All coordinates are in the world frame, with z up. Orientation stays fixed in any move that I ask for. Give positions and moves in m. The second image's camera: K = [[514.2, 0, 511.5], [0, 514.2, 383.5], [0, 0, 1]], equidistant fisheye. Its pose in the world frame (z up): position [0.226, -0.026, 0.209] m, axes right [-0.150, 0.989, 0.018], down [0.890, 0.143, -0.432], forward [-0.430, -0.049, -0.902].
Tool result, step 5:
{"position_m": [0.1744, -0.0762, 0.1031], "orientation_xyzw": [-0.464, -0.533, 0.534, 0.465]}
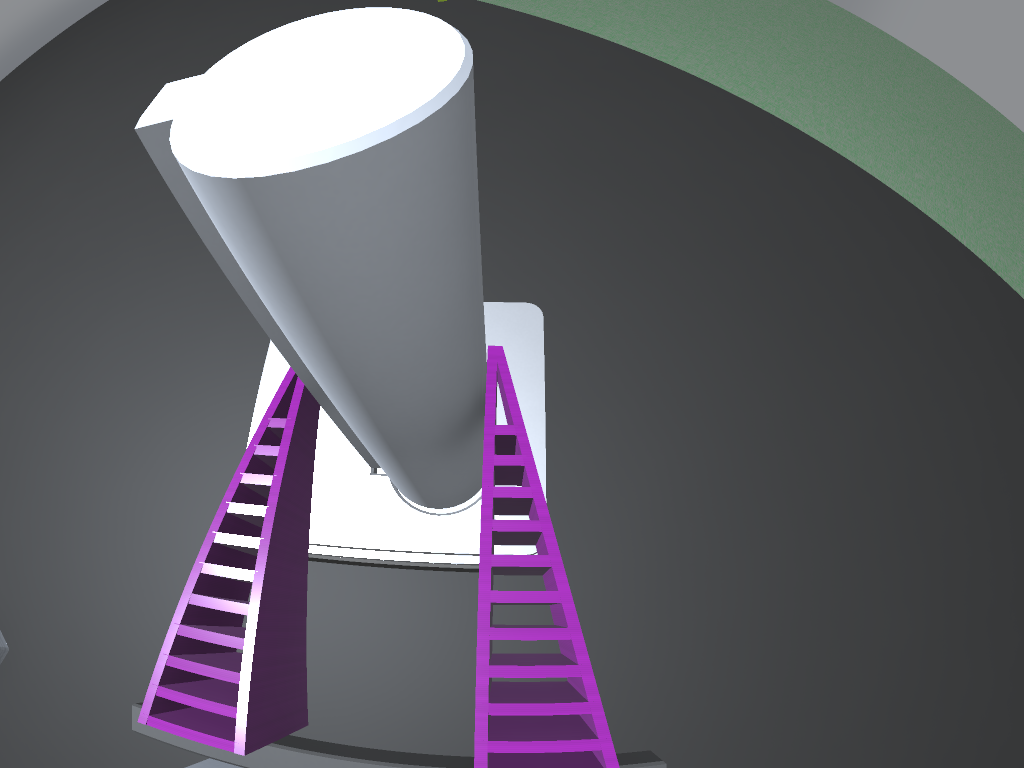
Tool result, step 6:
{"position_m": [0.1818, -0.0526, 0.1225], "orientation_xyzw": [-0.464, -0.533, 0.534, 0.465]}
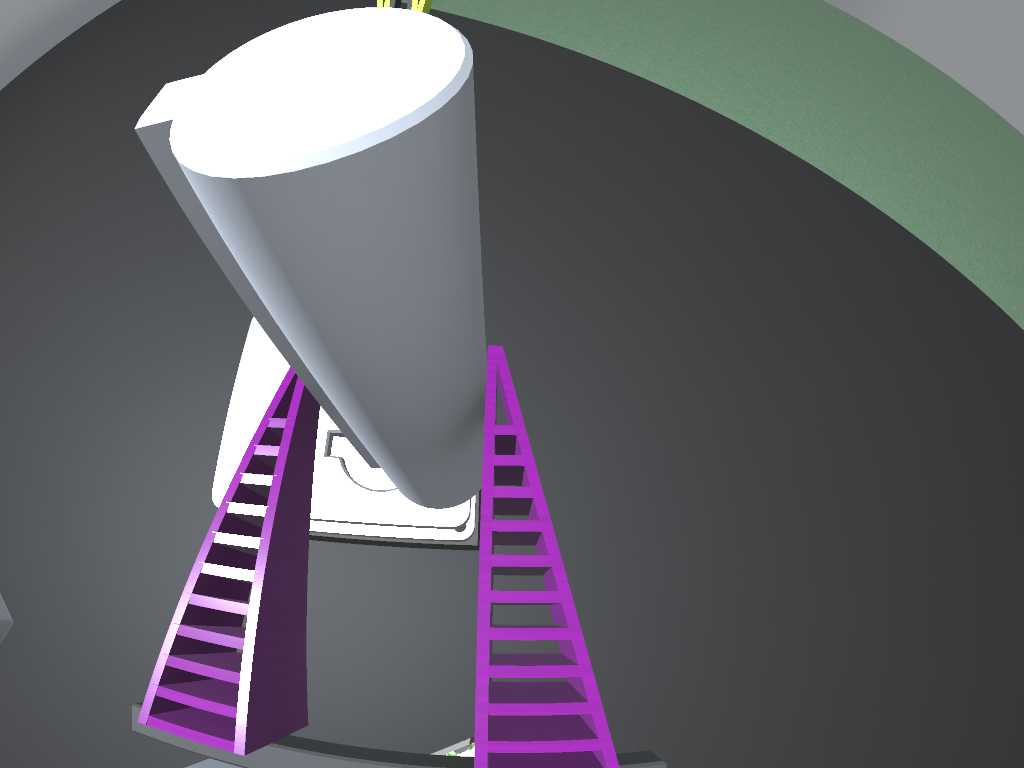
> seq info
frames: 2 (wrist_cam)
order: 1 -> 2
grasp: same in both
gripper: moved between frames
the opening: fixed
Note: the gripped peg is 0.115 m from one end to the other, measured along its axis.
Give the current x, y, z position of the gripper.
[0.1818, -0.0526, 0.1225]

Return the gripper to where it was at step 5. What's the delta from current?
[-0.0074, -0.0236, -0.0194]
